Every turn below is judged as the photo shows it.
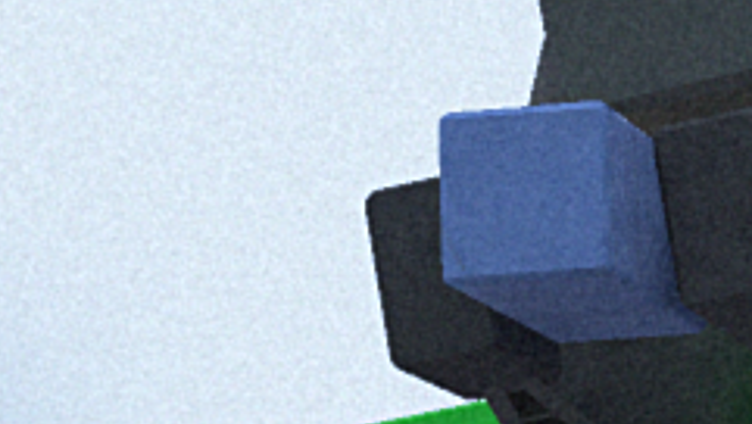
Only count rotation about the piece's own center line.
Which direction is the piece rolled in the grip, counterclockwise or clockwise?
Clockwise
